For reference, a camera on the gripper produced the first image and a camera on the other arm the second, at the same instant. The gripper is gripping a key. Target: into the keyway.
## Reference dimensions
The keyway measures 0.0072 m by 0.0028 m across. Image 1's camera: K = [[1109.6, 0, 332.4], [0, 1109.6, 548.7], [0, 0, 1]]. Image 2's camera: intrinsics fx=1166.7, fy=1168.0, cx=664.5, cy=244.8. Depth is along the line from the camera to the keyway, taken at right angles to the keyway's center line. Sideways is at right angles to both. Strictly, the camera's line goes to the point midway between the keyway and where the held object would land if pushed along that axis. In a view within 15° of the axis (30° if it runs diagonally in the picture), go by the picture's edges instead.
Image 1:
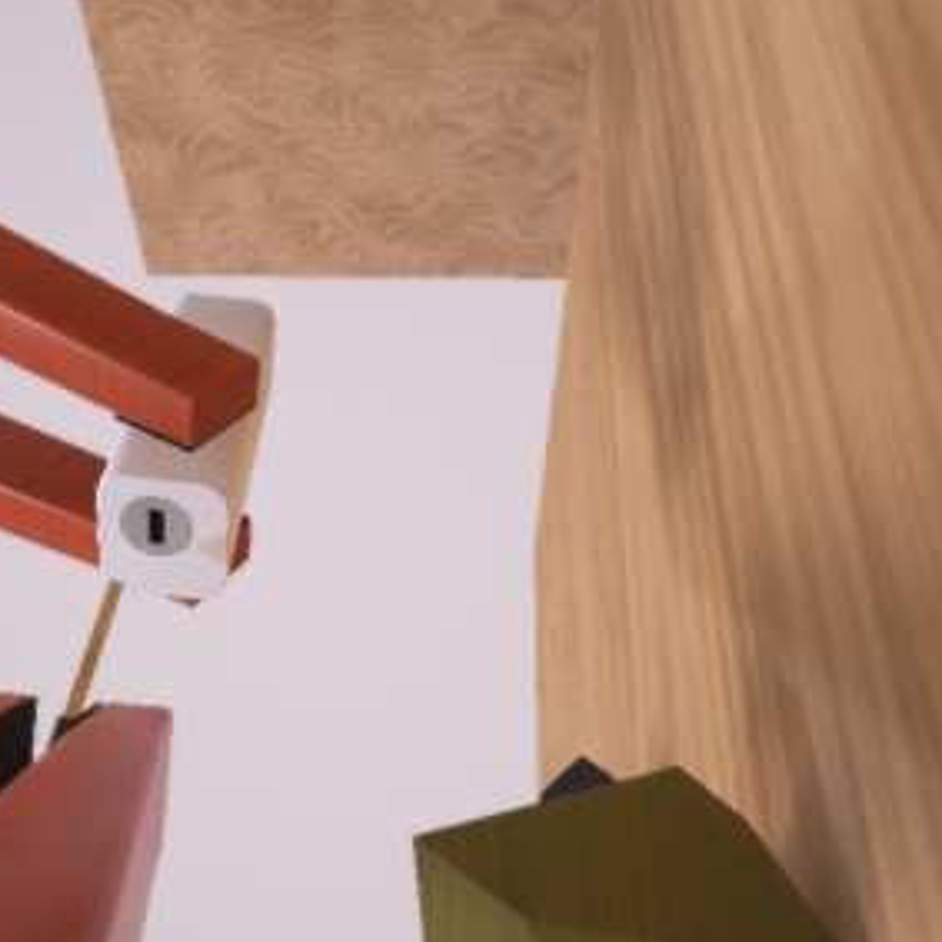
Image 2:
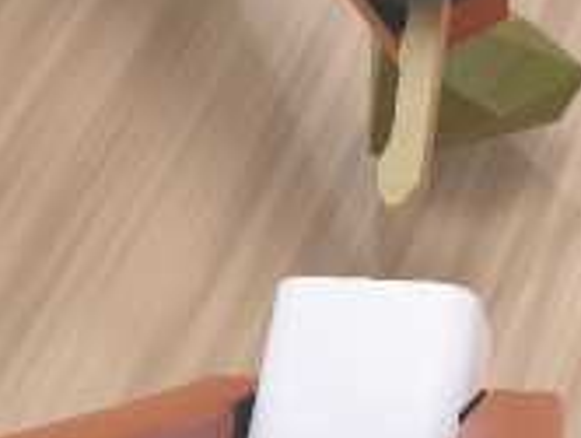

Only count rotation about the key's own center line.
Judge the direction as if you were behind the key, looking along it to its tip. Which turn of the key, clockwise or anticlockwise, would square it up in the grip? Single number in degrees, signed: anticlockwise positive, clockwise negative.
17.5
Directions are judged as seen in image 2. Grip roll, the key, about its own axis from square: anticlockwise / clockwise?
anticlockwise
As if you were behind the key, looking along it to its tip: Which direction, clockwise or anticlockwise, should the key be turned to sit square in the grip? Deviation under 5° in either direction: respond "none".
anticlockwise
